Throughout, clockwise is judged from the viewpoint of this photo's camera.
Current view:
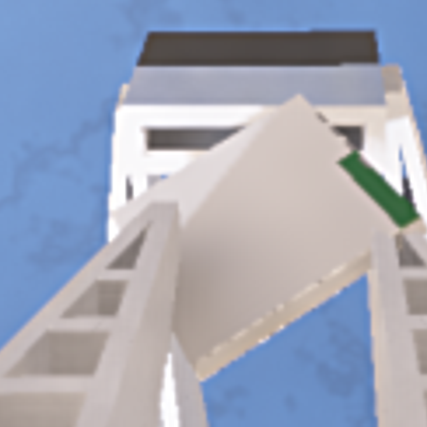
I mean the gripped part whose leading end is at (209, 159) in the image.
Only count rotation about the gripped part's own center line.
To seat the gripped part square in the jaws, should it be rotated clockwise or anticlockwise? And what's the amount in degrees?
Clockwise, 26 degrees

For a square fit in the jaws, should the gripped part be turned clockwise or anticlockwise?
Clockwise
